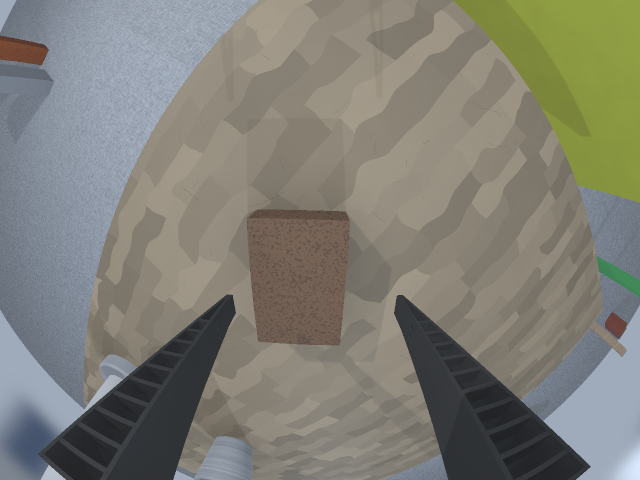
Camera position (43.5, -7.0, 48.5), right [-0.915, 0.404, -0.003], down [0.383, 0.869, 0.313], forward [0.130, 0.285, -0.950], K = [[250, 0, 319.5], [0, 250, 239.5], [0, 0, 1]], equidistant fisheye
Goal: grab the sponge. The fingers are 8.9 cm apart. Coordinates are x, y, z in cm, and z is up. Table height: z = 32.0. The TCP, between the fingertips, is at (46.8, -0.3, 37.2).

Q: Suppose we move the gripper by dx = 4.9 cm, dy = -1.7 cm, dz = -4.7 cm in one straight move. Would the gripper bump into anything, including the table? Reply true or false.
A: true

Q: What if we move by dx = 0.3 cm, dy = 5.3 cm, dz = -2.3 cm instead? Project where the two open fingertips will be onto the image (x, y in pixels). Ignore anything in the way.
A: (279, 344) and (401, 341)

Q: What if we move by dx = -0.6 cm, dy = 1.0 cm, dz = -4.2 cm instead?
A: (266, 281) and (392, 280)

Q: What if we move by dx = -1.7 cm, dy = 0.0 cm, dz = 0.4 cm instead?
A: (257, 298) and (425, 296)

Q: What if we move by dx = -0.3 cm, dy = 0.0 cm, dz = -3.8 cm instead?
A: (255, 272) and (385, 272)

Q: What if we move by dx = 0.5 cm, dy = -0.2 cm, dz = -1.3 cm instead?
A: (232, 292) and (380, 293)

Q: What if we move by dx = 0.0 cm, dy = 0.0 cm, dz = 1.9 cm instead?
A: (223, 324) and (405, 325)
